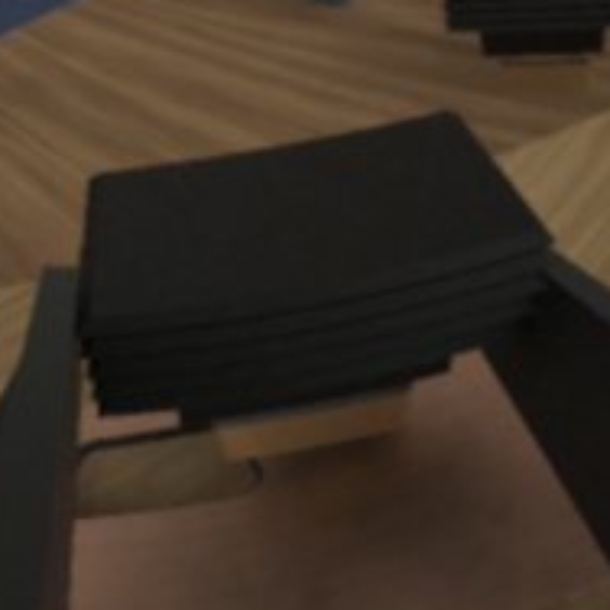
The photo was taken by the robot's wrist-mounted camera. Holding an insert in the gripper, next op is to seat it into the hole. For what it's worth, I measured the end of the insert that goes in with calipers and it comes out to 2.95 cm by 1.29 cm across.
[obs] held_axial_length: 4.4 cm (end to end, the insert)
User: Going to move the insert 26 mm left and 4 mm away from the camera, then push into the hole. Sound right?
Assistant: No. Swing the insert's top 7° left, pivoting on its lower end. Then make that move, and slide it straight in.
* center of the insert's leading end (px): [309, 417]
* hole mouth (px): [155, 468]
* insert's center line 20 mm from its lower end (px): [306, 335]
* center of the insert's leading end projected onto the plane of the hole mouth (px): [313, 434]
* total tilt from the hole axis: 7°
